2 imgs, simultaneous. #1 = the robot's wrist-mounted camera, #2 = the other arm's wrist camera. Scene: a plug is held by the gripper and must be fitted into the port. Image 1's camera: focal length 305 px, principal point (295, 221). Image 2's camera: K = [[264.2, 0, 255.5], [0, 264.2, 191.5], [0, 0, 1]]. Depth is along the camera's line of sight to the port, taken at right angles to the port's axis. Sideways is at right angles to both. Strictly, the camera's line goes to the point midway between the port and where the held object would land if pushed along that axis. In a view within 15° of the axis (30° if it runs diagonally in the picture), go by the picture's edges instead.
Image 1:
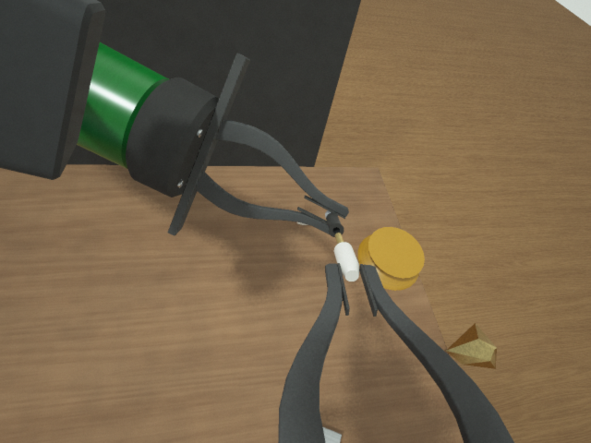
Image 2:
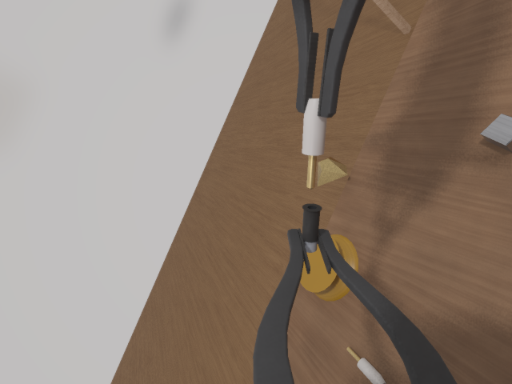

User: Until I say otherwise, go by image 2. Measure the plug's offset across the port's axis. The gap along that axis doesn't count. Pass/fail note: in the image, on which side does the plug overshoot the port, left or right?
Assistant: Left
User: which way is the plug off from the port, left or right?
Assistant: left
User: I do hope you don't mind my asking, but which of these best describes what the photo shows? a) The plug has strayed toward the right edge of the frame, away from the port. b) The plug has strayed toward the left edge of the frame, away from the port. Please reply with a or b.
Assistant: b
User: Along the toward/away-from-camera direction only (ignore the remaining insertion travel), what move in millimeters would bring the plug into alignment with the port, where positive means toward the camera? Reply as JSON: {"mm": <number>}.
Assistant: {"mm": -2.5}
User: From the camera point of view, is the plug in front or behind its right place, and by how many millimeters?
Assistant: In front, 2.5 mm
